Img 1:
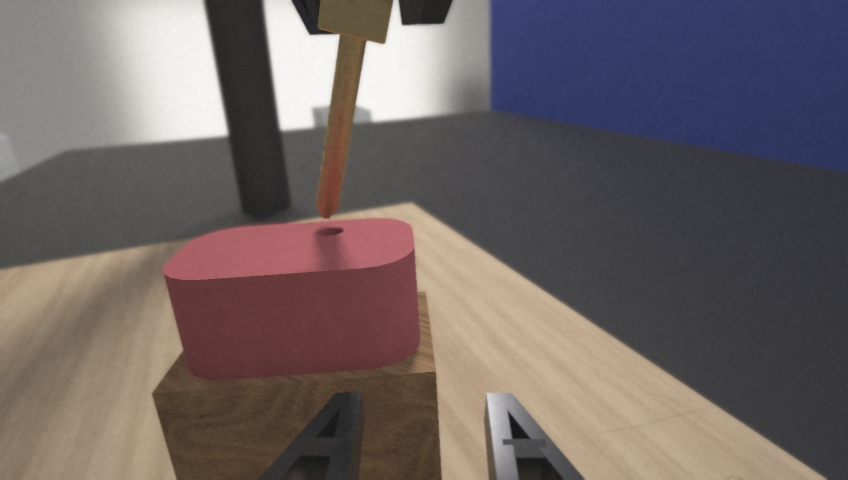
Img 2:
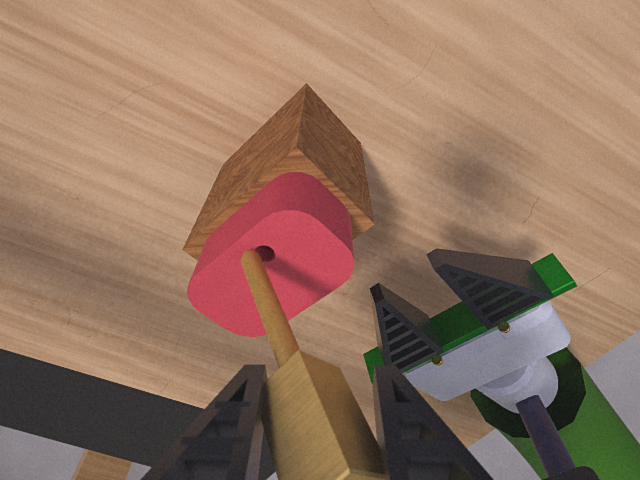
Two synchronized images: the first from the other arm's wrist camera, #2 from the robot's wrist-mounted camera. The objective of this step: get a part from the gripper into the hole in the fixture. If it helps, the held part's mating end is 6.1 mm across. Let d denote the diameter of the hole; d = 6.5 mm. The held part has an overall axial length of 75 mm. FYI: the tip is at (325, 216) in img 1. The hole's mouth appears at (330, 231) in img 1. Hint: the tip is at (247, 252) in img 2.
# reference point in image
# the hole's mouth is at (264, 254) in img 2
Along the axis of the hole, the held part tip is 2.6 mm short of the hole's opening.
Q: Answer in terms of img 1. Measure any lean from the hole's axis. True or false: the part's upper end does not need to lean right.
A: true

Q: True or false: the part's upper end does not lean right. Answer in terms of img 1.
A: false

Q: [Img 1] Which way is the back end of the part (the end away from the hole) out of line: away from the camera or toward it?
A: Toward it

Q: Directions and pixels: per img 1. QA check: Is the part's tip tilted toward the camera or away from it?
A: The tip is tilted 17° away from the camera.

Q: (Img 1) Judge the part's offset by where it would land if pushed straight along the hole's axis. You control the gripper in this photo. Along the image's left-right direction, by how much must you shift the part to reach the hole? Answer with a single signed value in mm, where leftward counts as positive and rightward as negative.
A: -0.8 mm

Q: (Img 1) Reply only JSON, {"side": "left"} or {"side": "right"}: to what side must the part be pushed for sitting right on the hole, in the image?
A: {"side": "right"}

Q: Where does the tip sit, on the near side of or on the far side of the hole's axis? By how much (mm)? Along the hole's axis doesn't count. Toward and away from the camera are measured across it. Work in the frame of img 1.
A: far side, 5.2 mm

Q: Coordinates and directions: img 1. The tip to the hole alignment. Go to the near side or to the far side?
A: near side

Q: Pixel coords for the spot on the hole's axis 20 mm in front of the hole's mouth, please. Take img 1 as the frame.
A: (321, 155)

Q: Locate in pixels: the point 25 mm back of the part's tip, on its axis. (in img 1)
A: (338, 131)

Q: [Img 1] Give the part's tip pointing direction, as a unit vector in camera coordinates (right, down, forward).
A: [-0.24, 0.80, 0.55]

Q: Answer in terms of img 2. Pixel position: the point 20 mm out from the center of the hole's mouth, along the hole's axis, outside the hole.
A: (255, 297)

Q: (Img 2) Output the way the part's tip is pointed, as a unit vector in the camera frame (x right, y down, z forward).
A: [-0.36, -0.54, 0.76]

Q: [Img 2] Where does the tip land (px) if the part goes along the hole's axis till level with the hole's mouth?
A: (249, 247)

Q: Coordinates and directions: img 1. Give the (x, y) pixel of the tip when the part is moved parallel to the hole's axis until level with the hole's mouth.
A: (326, 225)
